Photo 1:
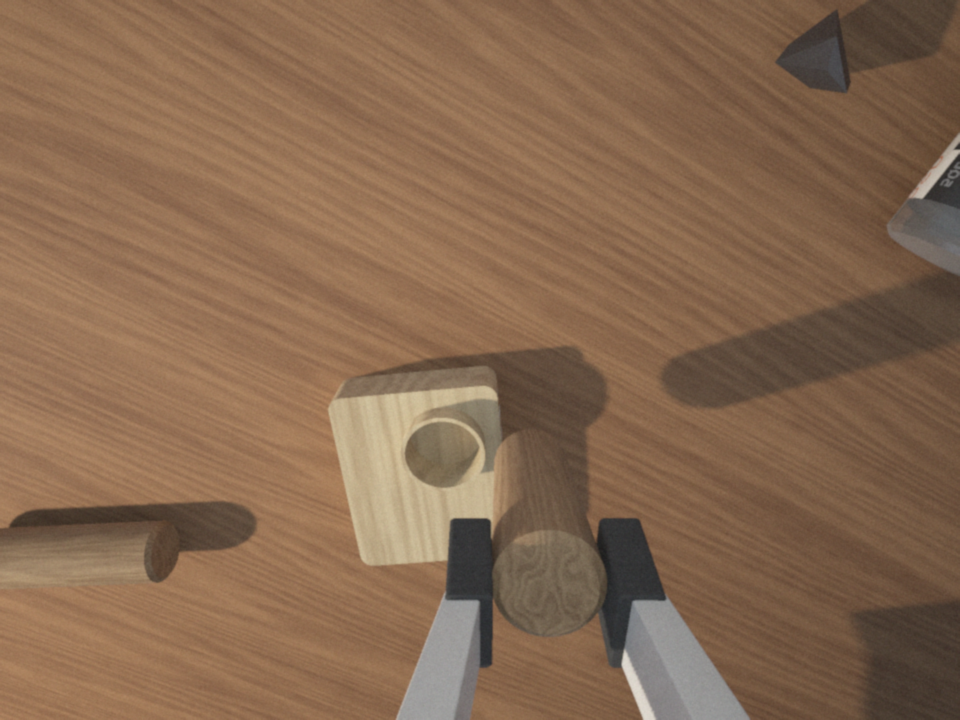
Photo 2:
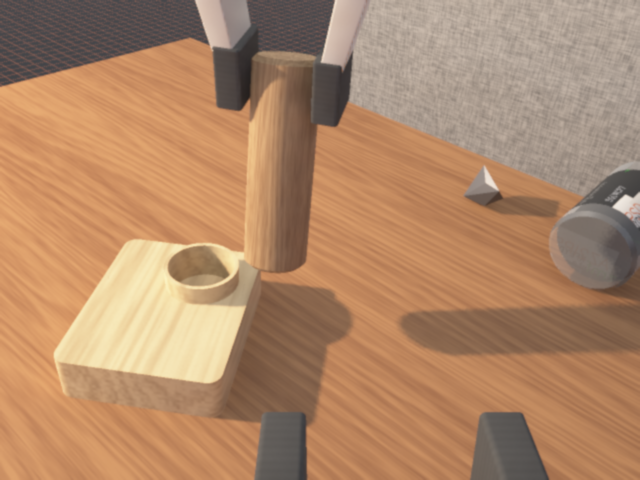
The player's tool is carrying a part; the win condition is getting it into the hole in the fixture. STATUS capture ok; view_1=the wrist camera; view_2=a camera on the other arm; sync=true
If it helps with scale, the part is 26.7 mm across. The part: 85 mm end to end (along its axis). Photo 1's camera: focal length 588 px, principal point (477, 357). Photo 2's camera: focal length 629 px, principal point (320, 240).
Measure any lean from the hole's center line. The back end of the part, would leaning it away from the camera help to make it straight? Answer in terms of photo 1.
Yes

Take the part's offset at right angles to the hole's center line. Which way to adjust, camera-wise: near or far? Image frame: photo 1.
Far.

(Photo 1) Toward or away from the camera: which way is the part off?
Toward the camera

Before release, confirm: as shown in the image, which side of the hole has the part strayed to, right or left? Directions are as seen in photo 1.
Right

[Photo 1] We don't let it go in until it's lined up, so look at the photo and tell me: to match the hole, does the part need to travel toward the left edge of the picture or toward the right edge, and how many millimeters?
Toward the left edge, 33.0 mm
